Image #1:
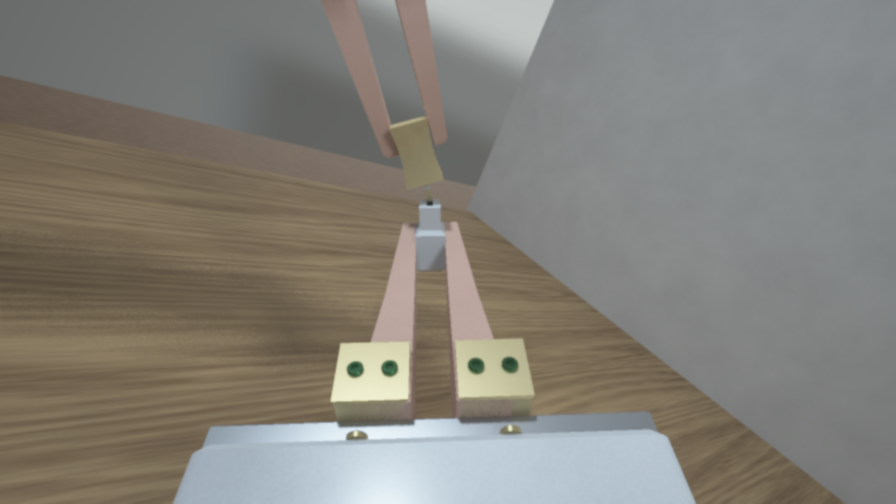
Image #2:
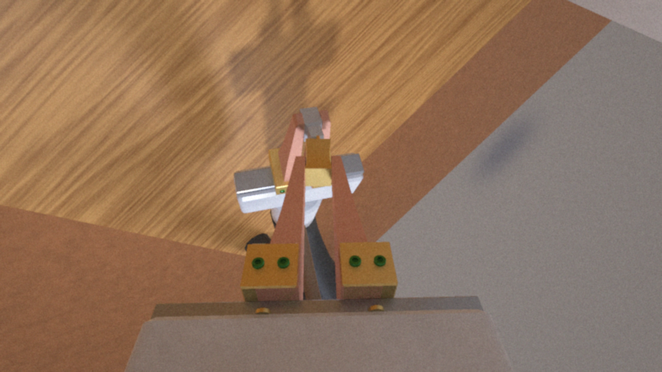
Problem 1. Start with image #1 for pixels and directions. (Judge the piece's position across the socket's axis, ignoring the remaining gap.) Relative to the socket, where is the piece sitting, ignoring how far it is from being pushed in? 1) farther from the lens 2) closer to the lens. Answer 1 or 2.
1
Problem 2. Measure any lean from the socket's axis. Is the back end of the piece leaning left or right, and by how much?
Left, 14°
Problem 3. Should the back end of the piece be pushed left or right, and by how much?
Right, 14°
